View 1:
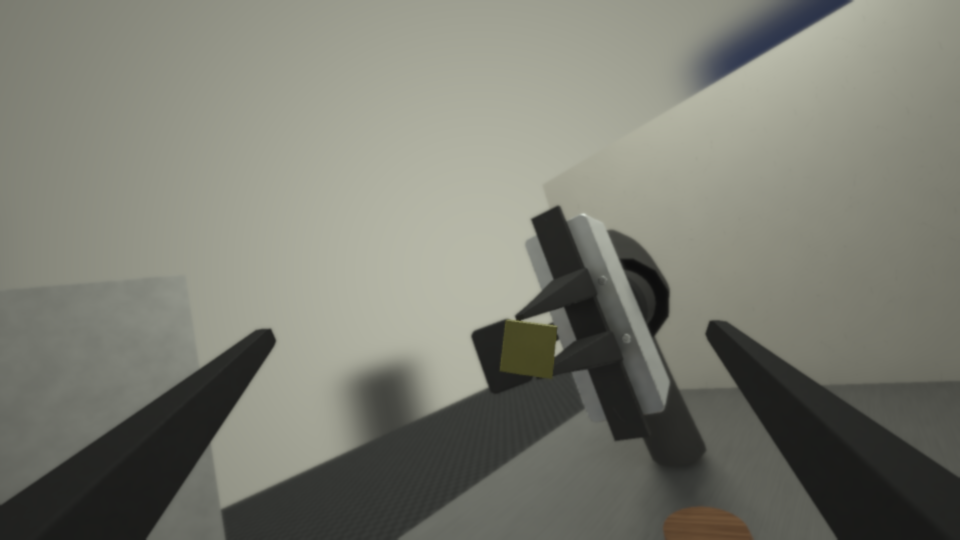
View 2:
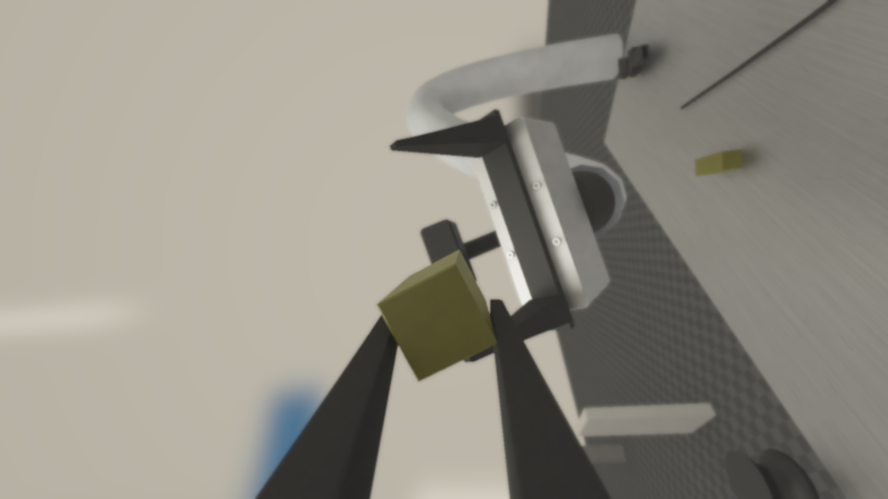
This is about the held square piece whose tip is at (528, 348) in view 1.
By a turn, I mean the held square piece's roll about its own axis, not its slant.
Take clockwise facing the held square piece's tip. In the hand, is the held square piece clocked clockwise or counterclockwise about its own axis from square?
clockwise

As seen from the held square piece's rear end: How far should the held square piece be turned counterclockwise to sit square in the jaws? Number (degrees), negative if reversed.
-26

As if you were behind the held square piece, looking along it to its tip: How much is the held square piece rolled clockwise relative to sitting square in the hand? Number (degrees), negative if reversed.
-26
